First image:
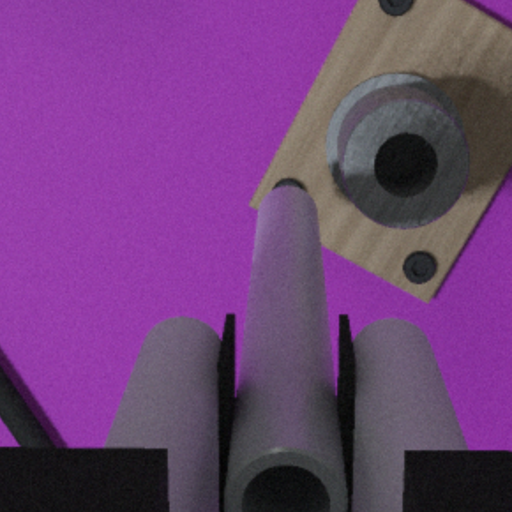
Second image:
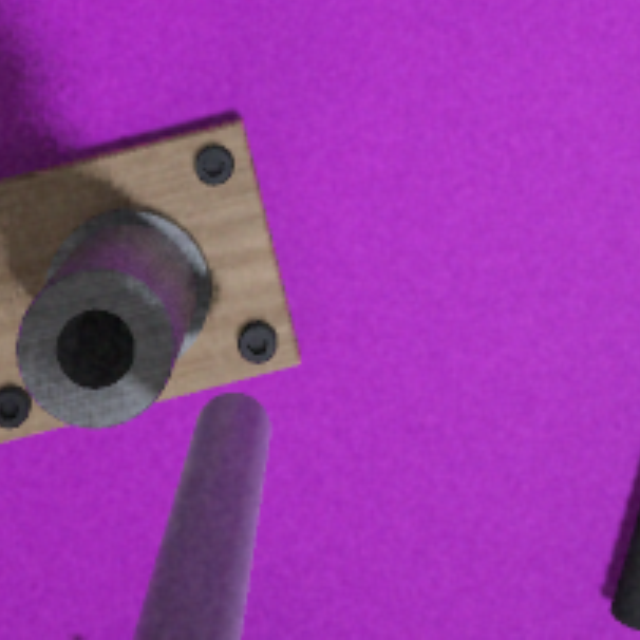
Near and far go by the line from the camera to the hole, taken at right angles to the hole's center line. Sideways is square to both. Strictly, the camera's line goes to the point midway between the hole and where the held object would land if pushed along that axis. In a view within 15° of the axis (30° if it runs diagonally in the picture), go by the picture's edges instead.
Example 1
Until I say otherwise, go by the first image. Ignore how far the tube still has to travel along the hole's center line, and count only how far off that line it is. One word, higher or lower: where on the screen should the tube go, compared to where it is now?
higher
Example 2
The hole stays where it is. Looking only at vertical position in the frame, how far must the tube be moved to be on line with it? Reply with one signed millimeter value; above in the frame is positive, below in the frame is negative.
+7.7 mm
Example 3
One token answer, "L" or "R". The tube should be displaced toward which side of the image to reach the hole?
R
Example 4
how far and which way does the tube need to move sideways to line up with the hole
19.8 mm right
